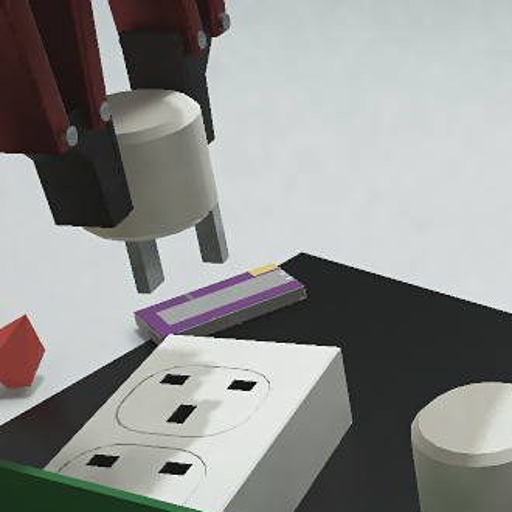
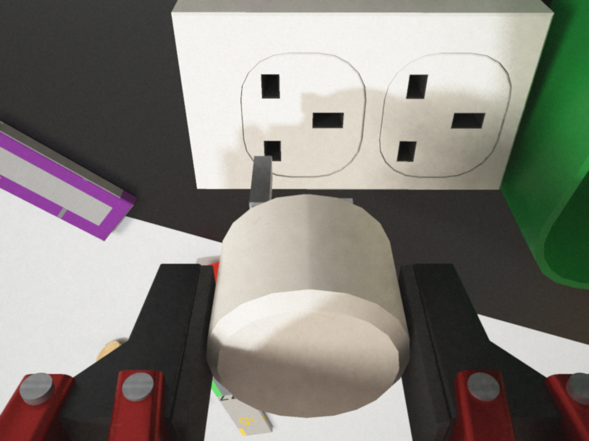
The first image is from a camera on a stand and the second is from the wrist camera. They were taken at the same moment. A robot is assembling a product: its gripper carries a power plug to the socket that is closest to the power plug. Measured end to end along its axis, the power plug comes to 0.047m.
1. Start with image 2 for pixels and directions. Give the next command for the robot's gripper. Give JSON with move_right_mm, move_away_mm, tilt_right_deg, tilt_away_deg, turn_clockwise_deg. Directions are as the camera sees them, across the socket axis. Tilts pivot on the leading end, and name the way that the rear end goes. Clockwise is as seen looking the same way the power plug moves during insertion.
{"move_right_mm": 0.0, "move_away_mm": 0.0, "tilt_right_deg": 0, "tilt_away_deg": 0, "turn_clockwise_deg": 0}
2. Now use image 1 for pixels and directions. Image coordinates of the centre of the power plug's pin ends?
(164, 274)
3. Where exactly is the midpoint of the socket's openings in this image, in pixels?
(193, 399)
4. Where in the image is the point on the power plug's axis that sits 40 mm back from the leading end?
(132, 137)
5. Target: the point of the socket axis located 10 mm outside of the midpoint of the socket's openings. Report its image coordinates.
(186, 370)
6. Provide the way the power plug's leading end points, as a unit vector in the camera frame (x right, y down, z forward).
[0.08, 0.85, 0.52]
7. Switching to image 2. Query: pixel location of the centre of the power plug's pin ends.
(304, 203)
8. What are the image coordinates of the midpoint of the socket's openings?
(303, 120)
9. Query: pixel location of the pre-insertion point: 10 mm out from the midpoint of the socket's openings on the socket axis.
(303, 137)
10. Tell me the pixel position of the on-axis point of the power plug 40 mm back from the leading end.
(307, 337)
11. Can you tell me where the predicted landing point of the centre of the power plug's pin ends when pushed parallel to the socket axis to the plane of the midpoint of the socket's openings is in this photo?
(303, 120)
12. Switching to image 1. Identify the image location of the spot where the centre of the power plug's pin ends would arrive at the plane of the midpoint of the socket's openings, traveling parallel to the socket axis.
(193, 399)
